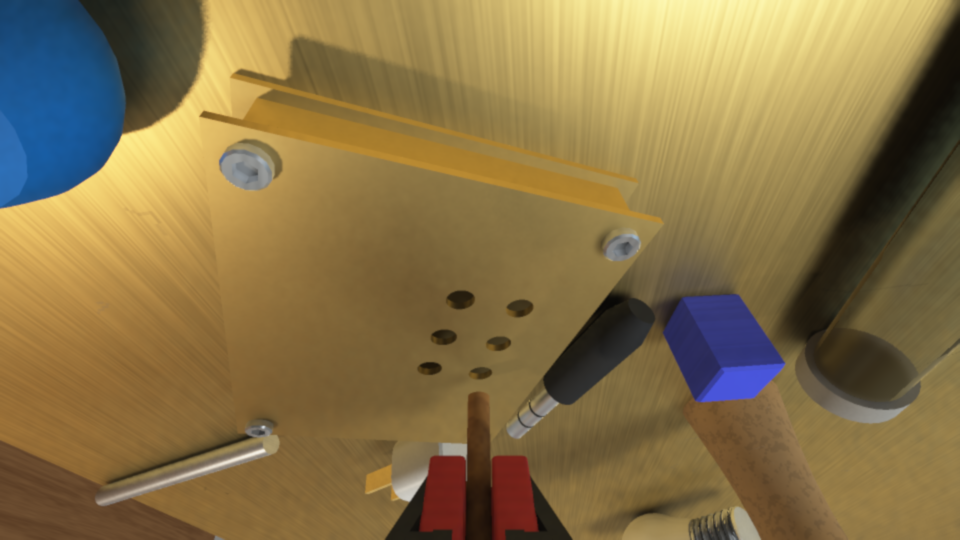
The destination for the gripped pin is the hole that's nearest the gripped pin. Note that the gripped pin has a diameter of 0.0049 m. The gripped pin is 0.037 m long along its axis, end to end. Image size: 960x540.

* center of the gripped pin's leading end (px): (478,396)
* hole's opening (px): (480,373)
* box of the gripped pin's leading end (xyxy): [467, 391, 489, 401]
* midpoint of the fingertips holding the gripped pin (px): (478,494)
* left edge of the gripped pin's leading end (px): (467,397)
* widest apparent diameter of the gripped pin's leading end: 22 px
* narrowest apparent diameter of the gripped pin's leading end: 10 px
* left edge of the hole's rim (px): (468,374)
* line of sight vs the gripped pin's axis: 63°
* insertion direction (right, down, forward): [-0.09, -0.71, 0.70]
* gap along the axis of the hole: 5.8 mm
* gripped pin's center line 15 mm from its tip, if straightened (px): (485,464)
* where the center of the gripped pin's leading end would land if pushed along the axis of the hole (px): (476,374)
